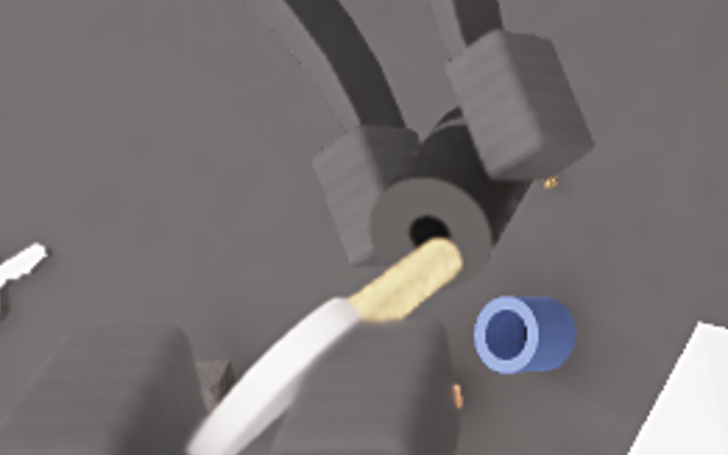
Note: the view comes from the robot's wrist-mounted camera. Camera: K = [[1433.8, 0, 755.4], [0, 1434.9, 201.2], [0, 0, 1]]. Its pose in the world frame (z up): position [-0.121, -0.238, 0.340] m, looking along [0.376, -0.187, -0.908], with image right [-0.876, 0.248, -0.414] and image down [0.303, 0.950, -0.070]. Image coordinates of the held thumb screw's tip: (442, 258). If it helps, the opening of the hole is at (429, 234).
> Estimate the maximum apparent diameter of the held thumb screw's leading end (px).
41 px

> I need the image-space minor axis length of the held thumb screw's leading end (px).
34 px

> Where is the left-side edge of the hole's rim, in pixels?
(408, 234)

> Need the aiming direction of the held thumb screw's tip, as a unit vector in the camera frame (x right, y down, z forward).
[0.25, -0.30, 0.92]

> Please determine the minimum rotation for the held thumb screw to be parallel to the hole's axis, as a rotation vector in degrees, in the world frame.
[-9, -6, 2]

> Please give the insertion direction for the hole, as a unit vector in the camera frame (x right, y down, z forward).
[0.09, -0.41, 0.91]

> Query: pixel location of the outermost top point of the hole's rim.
(427, 215)

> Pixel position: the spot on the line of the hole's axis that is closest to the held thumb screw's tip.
(350, 352)

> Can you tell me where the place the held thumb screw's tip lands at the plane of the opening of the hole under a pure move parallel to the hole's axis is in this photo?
(510, 151)

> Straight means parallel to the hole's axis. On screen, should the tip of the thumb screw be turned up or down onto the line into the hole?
up

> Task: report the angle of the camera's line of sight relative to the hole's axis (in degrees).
31.0°

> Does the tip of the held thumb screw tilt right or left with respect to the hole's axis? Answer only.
right

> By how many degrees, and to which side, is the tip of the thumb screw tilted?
9.5° to the right

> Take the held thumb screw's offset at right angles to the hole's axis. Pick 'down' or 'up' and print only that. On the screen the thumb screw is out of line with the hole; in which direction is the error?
up

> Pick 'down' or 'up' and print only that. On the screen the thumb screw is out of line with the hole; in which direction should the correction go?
down

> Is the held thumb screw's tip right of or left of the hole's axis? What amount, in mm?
right, 10.3 mm

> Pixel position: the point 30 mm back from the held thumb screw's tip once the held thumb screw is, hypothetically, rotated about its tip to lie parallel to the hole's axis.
(331, 432)

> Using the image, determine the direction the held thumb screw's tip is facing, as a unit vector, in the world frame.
[0.04, -0.40, -0.92]
